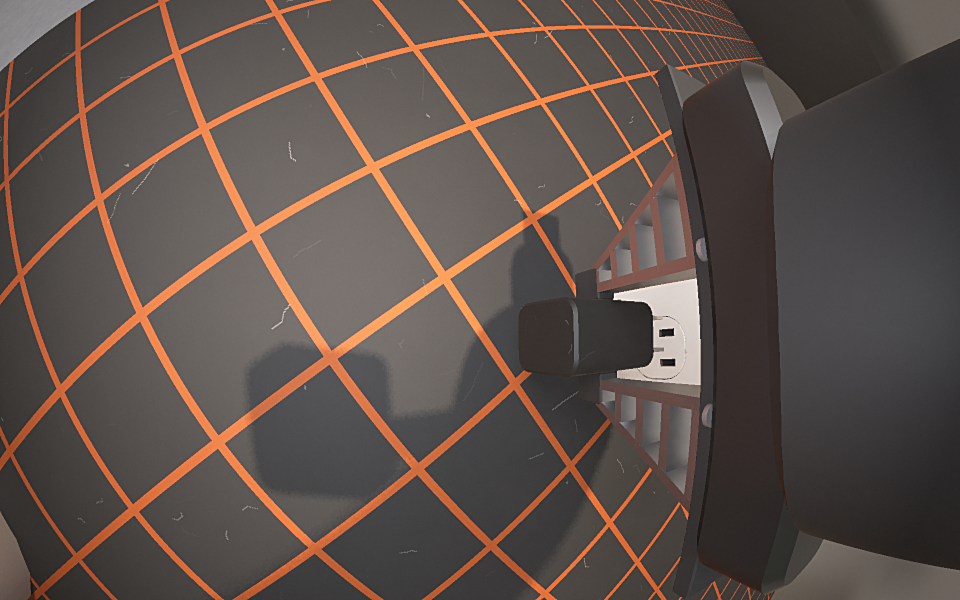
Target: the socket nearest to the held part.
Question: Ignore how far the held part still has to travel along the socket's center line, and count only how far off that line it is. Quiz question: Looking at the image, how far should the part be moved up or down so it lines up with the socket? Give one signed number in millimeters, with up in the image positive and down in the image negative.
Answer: -6.3 mm
